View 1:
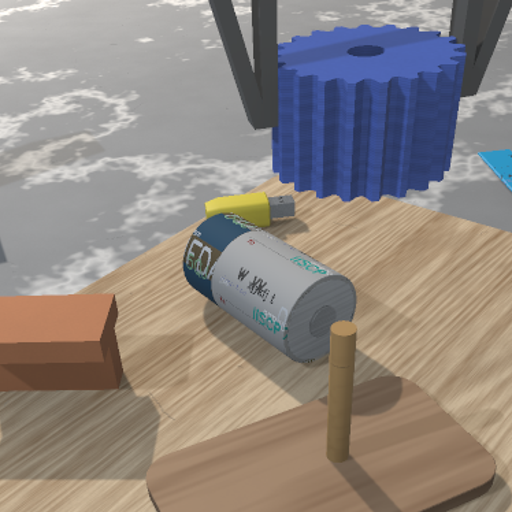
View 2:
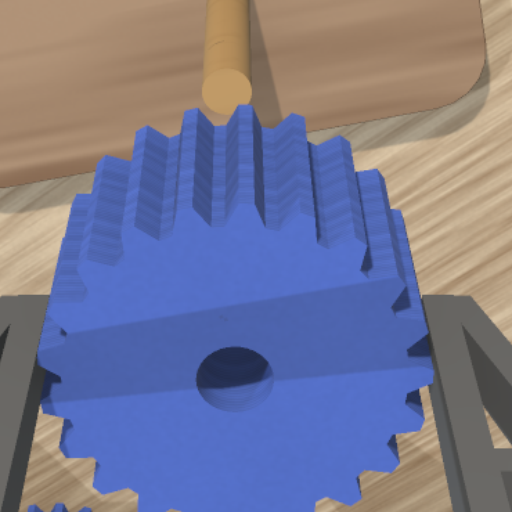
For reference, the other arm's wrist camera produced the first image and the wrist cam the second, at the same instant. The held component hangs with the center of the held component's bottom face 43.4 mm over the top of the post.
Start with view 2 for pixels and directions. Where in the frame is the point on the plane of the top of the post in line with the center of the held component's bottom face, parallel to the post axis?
[235, 101]
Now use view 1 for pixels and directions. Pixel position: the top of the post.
[343, 328]
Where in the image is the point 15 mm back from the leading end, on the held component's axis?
[363, 88]
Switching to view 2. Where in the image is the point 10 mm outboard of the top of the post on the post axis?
[226, 122]
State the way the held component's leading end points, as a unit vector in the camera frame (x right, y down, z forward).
[0.00, -0.42, 0.91]
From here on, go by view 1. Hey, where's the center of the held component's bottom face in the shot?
[359, 162]
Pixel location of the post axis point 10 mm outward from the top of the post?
[345, 294]
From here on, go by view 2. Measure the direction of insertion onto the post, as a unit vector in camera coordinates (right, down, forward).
[0.00, -0.42, 0.91]
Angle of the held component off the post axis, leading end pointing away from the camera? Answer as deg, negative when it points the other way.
0
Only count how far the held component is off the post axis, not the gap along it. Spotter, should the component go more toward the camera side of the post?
Yes
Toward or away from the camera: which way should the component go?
Toward the camera
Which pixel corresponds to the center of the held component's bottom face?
[235, 263]
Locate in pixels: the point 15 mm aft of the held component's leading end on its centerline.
[235, 339]
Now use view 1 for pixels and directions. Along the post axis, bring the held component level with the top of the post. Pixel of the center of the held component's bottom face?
[349, 330]
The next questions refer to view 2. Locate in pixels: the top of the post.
[226, 91]
